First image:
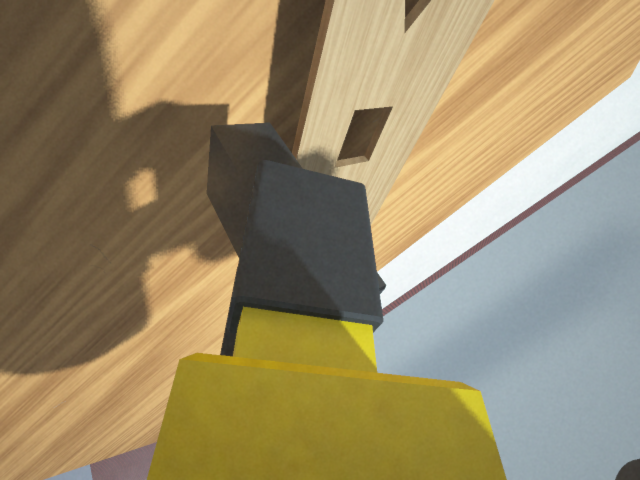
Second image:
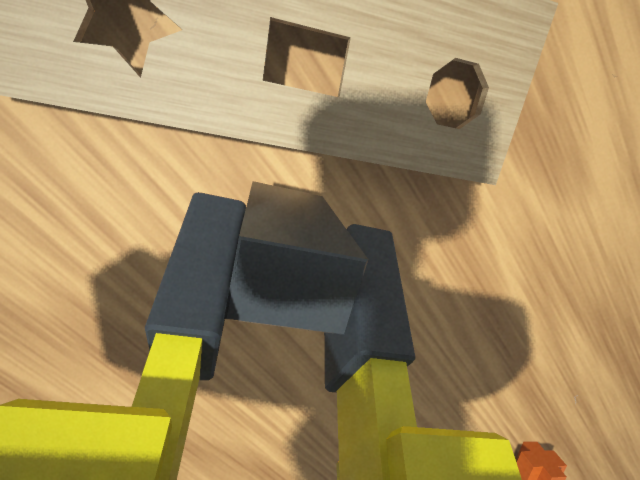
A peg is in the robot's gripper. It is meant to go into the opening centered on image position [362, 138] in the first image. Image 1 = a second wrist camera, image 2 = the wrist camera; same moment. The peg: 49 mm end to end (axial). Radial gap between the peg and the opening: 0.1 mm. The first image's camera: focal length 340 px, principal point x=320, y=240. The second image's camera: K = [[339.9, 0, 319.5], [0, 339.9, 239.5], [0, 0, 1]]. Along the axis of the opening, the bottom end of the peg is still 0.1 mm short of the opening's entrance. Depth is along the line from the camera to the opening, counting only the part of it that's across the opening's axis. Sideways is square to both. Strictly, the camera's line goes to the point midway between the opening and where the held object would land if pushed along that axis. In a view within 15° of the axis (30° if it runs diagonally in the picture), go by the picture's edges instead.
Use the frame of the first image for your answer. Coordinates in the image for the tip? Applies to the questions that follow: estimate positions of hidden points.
x=236, y=158

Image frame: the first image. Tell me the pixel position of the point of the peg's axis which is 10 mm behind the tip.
x=252, y=185

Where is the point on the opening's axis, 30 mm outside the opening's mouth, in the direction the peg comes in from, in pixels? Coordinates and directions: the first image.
x=423, y=206

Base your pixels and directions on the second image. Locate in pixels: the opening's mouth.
x=306, y=59

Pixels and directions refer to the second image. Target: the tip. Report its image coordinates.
x=283, y=212

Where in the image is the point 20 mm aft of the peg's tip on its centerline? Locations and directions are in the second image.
x=286, y=233

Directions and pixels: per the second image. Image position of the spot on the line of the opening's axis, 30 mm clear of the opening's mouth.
x=324, y=30

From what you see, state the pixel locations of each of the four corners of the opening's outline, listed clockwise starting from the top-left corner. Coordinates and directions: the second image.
x=270, y=16, x=350, y=37, x=339, y=97, x=262, y=80

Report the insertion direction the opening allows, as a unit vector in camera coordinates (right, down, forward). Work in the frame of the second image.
[-0.14, -0.33, 0.93]

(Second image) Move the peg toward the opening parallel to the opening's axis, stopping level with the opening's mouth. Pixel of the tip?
x=283, y=212

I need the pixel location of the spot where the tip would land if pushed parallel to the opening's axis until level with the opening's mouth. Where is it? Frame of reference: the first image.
x=235, y=158

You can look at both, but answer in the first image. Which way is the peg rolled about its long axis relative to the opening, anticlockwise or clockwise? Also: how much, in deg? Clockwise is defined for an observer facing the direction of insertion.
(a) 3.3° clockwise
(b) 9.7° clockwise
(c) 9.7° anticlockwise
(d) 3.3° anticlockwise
a

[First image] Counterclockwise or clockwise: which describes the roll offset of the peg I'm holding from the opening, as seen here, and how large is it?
Clockwise, 3.3°.

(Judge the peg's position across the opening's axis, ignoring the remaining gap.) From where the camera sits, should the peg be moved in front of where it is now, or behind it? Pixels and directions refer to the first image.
behind

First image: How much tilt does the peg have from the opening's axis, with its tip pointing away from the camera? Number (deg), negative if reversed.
0.0

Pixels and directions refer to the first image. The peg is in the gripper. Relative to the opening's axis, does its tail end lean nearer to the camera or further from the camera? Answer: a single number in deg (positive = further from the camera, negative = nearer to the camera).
0.0
